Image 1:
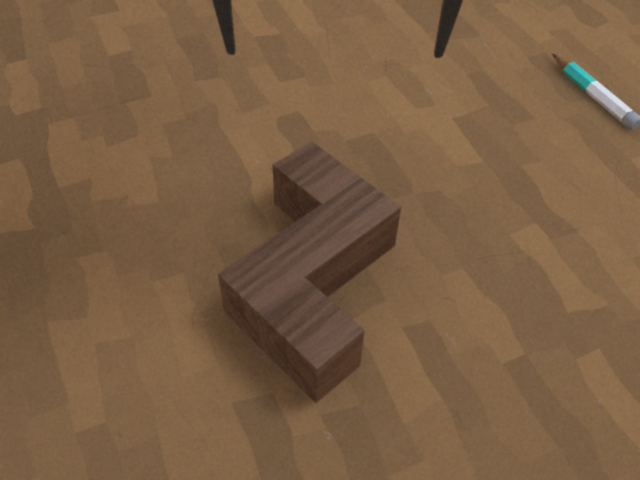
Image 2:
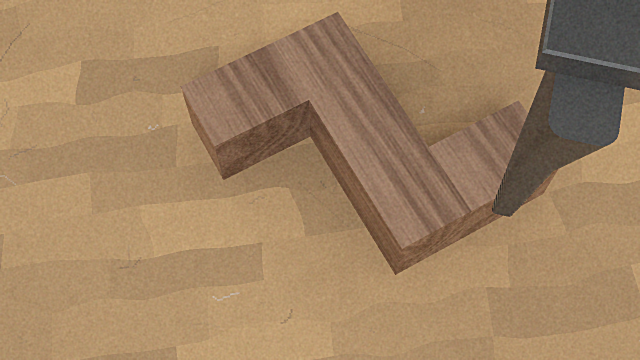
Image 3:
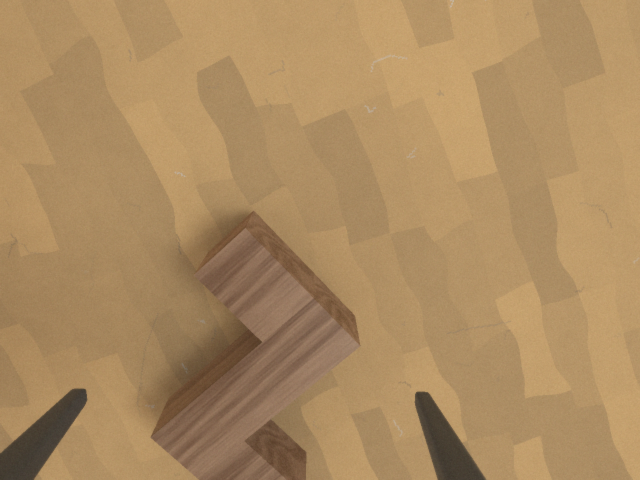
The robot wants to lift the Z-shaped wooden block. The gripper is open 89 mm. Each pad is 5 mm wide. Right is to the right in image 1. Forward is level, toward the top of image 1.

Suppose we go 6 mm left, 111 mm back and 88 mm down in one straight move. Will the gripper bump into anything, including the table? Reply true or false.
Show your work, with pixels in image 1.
Path of the gripper's tip: [334, 53] to [318, 371]
Height above the table: 107 mm to 19 mm
Nothing is in the way.
Answer: false
